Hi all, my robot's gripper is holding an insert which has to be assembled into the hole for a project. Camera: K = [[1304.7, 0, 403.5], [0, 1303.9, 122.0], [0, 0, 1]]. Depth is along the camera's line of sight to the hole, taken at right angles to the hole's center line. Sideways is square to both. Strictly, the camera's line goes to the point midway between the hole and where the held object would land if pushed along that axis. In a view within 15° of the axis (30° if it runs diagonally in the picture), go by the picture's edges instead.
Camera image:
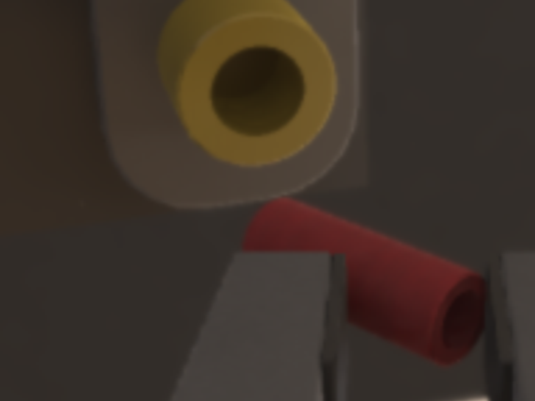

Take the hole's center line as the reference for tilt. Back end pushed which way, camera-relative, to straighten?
Toward the camera.
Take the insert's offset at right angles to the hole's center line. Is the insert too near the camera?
No
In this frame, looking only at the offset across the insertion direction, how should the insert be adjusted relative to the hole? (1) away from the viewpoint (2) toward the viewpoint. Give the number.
2
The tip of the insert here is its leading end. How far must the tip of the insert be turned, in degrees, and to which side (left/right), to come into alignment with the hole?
27 degrees, right
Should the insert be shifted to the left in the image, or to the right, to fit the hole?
It should be shifted to the right.
